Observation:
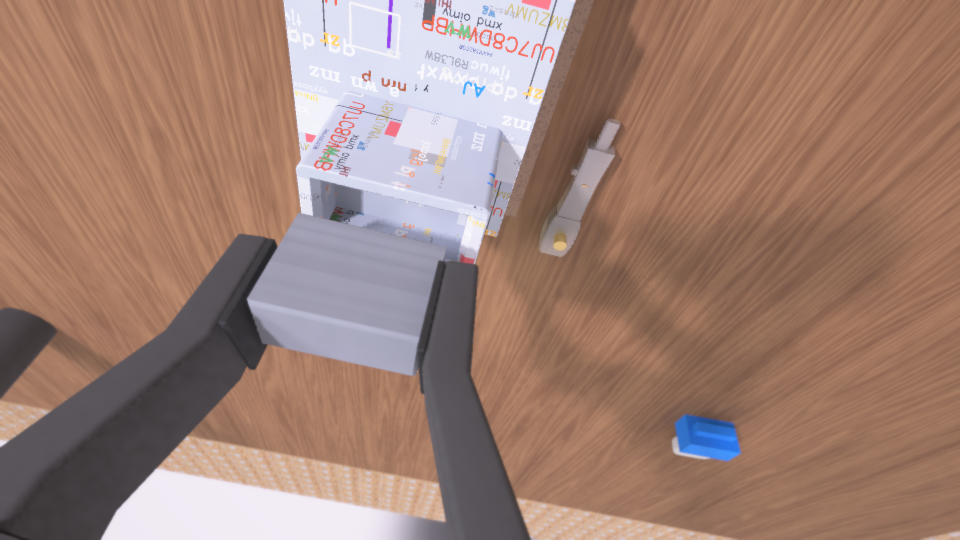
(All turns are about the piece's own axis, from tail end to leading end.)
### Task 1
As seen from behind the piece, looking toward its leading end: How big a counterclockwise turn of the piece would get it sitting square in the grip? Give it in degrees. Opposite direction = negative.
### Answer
7.7
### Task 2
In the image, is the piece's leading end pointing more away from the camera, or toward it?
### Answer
Away
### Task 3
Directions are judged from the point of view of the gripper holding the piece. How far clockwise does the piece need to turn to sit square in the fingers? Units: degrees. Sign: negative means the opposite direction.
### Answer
-7.7
